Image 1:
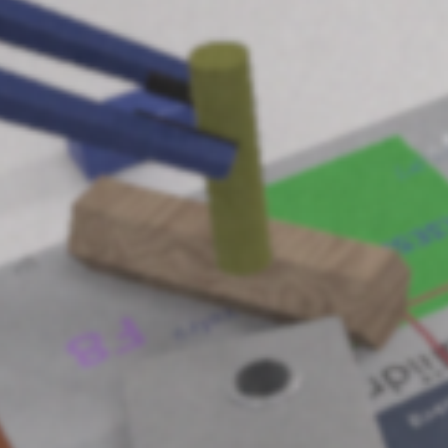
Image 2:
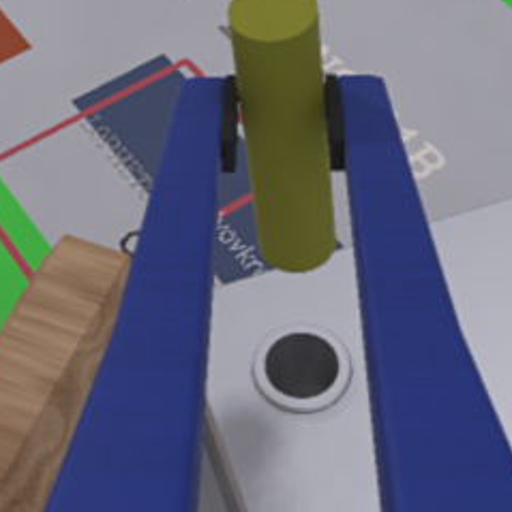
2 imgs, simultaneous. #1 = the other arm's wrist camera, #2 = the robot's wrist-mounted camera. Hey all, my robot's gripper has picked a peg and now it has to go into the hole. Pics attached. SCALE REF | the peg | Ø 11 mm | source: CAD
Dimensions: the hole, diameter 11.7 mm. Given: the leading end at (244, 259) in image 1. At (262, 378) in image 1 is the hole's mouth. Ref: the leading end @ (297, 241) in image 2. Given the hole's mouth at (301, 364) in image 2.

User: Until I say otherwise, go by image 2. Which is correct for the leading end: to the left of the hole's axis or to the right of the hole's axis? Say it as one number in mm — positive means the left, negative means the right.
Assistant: 0.2
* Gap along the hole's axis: 30.9 mm
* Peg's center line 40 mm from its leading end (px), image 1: (221, 77)
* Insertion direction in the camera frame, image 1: [0.06, 0.79, 0.61]
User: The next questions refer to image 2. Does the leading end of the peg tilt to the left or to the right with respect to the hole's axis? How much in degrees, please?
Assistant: Right, 3°
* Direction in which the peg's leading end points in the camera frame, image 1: [0.02, 0.82, 0.57]
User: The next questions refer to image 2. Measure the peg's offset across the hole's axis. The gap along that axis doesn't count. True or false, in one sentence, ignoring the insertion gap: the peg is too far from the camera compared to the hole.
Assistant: True, it is too far from the camera.
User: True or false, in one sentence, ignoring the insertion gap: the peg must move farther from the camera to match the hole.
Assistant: False, it must not move farther from the camera.
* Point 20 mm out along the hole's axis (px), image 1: (248, 303)
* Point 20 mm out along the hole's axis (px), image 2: (299, 290)
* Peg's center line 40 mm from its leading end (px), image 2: (275, 36)
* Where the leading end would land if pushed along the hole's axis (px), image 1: (265, 377)
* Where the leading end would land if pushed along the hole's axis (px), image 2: (300, 361)
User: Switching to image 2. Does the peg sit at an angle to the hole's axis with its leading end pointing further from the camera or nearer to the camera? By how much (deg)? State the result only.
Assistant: Nearer, 2°
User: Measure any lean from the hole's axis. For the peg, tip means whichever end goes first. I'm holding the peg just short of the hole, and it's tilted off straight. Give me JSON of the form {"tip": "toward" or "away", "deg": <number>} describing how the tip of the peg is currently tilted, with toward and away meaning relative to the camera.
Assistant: {"tip": "toward", "deg": 2}
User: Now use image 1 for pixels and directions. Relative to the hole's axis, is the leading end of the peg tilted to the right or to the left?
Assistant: Left
